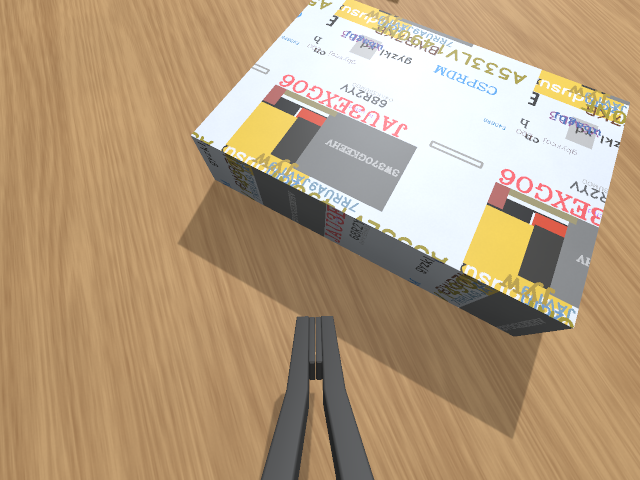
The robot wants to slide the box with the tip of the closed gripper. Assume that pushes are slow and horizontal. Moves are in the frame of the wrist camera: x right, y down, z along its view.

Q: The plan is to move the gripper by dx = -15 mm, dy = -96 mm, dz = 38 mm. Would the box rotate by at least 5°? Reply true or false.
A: true

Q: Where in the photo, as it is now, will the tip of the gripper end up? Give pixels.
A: (285, 116)

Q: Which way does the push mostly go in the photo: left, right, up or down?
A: up
